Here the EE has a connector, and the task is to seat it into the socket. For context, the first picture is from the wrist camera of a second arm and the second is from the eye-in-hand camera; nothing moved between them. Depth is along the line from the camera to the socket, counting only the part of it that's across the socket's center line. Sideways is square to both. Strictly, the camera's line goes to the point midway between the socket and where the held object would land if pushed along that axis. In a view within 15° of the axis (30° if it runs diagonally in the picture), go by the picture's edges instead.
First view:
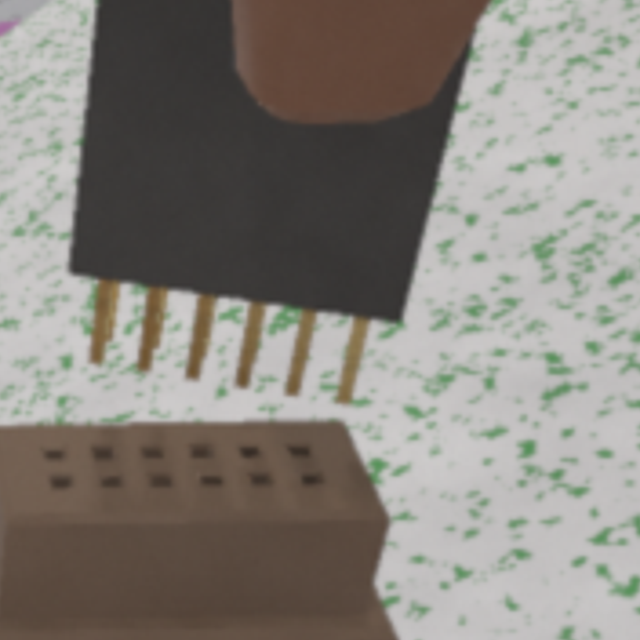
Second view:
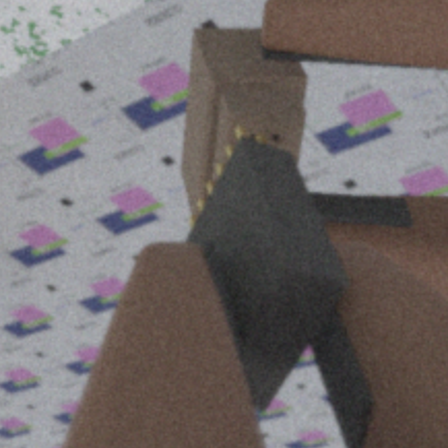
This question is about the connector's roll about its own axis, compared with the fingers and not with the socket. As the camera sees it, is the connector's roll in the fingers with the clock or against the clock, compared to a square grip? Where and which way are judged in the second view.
with the clock

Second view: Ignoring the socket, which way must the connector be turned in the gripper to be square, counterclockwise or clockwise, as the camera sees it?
It must be turned counterclockwise in the gripper.

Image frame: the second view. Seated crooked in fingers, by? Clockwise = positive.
+20°

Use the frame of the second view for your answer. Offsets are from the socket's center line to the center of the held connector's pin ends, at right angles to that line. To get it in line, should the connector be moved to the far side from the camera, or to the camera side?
To the far side from the camera, 4.2 mm.

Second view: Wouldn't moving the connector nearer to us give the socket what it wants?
No

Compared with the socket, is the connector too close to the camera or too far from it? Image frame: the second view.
Too close

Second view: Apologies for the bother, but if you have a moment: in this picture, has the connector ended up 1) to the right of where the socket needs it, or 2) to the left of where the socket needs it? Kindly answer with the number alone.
2

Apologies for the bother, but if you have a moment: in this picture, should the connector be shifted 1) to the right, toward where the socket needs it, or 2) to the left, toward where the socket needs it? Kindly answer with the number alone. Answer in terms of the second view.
1

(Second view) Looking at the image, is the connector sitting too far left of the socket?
Yes

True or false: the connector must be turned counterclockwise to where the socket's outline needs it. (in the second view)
True

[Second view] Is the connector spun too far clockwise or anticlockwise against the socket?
clockwise

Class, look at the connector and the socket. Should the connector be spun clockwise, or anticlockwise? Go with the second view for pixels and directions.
anticlockwise
